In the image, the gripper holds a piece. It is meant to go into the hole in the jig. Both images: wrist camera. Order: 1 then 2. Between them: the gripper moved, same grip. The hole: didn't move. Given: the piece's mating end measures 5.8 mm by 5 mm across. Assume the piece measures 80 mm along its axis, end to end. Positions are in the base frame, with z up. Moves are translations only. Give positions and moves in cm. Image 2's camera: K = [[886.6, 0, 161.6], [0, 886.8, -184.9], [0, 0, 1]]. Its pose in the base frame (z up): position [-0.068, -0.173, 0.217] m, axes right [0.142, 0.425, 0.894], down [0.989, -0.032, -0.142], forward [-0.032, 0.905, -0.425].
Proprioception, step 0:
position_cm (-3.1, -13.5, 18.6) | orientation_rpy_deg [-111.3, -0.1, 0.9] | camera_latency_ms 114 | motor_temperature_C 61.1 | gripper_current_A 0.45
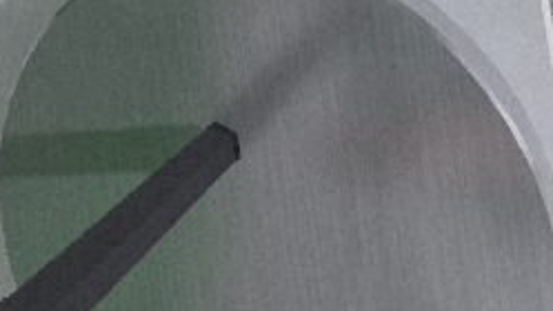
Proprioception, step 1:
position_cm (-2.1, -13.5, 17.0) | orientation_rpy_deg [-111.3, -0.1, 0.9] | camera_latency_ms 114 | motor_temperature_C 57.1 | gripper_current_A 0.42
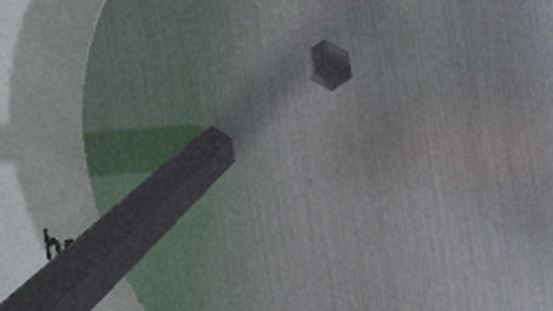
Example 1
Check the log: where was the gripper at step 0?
(-3.1, -13.5, 18.6)
